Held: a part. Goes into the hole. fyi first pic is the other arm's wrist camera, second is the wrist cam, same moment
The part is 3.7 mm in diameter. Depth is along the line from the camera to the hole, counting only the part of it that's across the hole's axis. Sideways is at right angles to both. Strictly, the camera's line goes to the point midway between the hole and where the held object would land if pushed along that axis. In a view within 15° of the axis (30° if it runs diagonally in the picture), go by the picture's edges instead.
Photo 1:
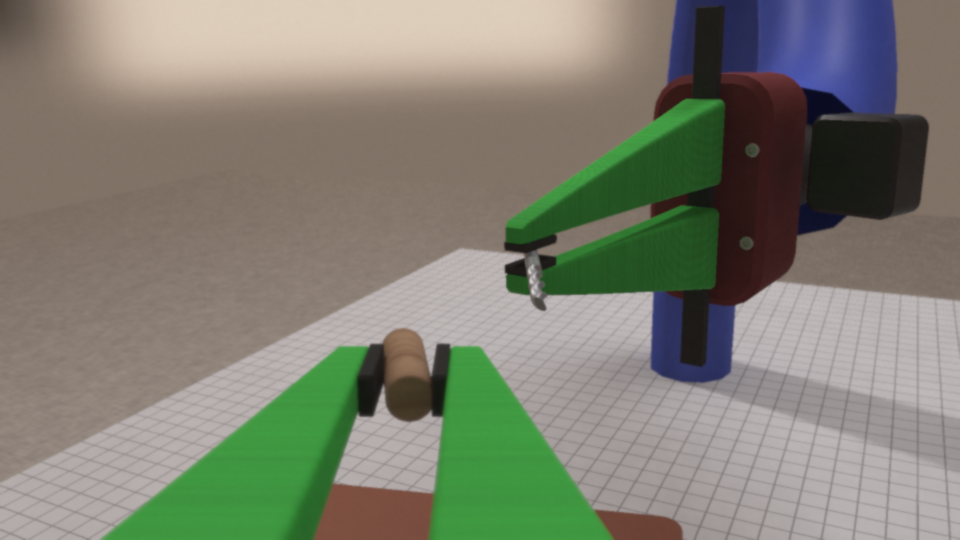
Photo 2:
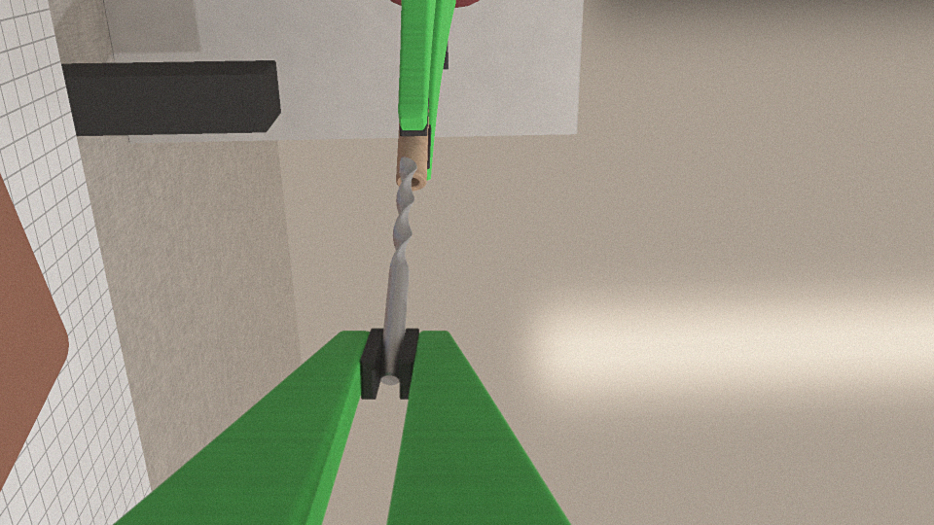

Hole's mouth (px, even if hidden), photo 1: [402, 347]
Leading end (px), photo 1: [540, 304]
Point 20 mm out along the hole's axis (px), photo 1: [397, 315]
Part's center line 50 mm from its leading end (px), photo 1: [530, 252]
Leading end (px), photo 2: [408, 161]
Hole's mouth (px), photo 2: [411, 182]
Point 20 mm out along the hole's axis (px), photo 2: [408, 251]
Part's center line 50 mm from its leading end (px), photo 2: [390, 369]
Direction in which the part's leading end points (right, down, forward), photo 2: [0.01, -0.76, 0.65]
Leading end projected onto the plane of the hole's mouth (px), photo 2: [411, 101]
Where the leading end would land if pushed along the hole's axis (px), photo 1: [558, 328]
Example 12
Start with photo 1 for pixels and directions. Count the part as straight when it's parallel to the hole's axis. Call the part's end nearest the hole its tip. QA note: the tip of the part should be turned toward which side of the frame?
Right
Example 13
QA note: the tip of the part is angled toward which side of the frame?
Left
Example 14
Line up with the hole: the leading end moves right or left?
Left
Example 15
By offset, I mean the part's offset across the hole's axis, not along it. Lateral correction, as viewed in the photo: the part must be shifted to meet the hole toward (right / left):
Left
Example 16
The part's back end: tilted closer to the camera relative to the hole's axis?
No
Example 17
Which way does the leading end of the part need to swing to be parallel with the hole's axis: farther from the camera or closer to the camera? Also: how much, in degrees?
Farther, 4 degrees
